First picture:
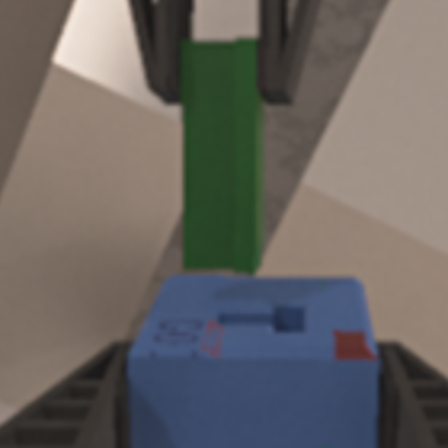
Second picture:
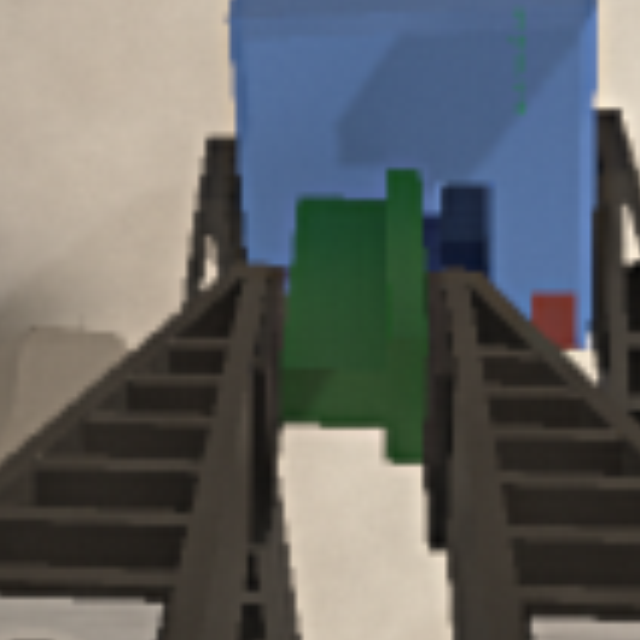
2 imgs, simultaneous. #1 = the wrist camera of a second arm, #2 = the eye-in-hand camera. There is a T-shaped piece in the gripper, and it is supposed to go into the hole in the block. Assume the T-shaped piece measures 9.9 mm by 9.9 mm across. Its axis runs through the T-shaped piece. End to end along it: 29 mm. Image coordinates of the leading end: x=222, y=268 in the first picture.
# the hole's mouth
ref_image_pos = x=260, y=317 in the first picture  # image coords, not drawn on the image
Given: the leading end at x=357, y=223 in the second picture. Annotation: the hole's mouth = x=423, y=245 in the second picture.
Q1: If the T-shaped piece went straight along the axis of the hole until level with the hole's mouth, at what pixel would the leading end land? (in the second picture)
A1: x=358, y=192
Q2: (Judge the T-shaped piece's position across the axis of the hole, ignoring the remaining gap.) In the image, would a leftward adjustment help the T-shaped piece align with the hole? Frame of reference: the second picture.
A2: No
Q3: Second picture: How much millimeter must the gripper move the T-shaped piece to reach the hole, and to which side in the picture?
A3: 5.5 mm to the right
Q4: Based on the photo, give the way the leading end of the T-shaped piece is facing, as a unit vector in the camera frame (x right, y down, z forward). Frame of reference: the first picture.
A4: [-0.01, 0.98, 0.19]
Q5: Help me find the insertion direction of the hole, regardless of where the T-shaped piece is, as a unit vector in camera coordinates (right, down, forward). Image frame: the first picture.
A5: [0.00, 0.95, 0.30]
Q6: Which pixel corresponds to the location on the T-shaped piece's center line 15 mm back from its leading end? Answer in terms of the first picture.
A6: x=222, y=154
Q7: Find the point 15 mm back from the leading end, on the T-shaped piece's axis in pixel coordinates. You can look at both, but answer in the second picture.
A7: x=355, y=305
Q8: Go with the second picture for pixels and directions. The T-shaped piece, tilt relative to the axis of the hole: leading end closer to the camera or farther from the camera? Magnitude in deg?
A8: 7 degrees farther
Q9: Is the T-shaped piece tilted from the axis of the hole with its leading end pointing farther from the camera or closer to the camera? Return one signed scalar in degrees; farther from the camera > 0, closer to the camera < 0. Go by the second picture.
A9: +7
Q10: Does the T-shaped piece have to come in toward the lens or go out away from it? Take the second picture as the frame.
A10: out
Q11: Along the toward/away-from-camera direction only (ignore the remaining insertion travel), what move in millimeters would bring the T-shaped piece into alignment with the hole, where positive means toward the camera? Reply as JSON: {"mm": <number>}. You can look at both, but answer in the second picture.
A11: {"mm": -5.3}
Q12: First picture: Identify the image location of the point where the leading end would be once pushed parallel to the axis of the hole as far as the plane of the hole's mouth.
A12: x=222, y=304
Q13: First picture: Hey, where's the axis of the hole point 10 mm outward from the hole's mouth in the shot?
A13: x=260, y=241
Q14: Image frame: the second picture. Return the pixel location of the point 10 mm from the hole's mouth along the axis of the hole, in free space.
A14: x=425, y=310
